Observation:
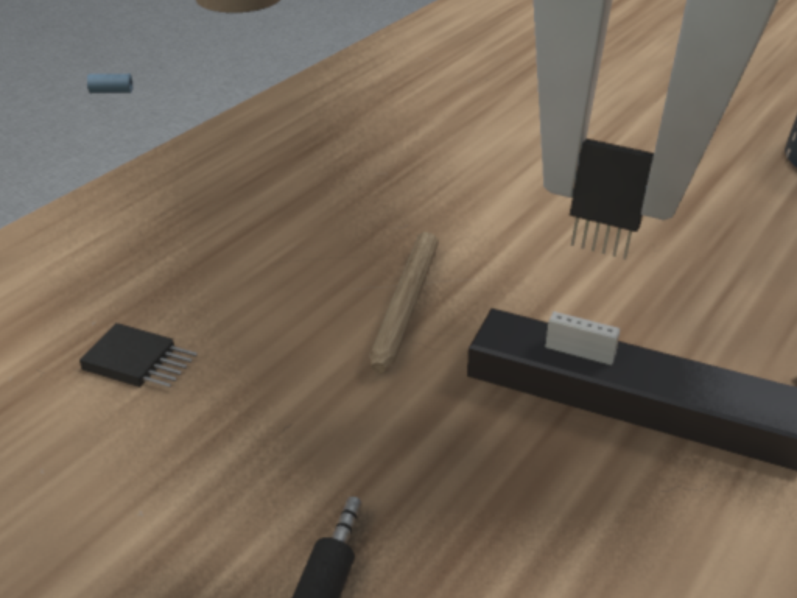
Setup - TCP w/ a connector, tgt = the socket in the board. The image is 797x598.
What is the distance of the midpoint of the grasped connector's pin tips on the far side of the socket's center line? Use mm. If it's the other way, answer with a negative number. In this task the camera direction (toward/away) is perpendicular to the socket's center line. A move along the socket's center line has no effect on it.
5.6
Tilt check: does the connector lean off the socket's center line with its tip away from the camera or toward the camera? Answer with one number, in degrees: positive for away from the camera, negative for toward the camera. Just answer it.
-11
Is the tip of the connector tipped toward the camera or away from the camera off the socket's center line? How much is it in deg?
Toward, 11°
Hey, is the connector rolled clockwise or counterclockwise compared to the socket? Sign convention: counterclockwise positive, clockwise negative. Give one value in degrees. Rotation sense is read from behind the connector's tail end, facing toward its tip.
-1
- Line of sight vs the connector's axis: 66°
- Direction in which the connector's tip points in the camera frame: [-0.09, 0.90, 0.44]
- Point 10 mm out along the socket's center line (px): (589, 291)
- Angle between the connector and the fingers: 0°
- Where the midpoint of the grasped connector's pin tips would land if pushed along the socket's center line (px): (589, 310)
